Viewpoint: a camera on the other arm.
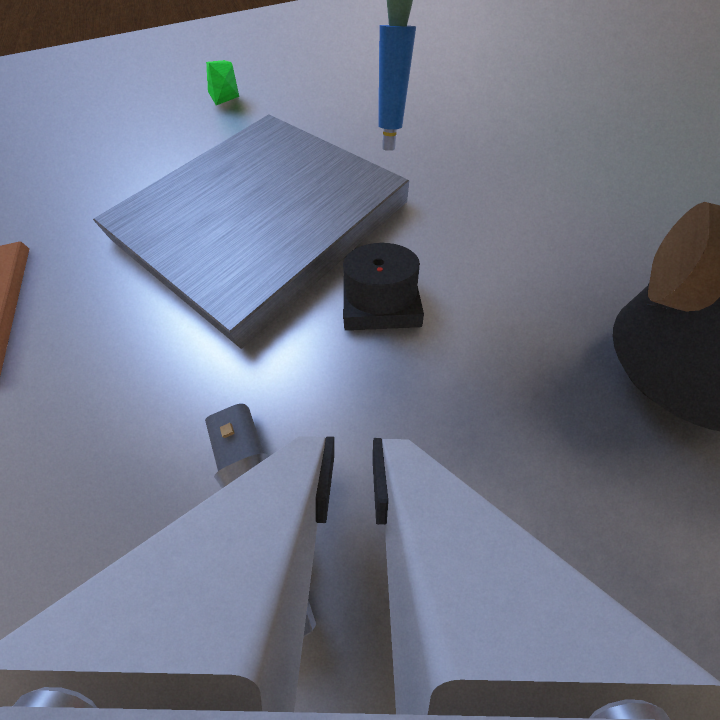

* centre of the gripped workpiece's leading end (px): (388, 148)
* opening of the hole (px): (378, 261)
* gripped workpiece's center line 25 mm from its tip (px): (397, 31)
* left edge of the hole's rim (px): (373, 261)
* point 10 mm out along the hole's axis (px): (379, 235)
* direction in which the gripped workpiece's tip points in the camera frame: [-0.02, 0.68, 0.74]
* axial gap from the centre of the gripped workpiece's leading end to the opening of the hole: 33.6 mm
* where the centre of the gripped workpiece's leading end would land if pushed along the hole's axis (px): (386, 250)

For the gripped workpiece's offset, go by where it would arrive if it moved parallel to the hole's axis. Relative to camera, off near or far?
Far

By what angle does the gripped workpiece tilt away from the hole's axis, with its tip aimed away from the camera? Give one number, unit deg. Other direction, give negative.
-1

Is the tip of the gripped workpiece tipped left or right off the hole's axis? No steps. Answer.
left

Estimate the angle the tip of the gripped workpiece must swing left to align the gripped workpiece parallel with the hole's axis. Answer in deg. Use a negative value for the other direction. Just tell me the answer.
-3

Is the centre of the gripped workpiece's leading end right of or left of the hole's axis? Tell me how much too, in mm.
right, 2.7 mm

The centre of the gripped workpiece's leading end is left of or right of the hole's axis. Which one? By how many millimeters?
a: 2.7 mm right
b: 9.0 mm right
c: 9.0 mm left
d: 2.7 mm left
a
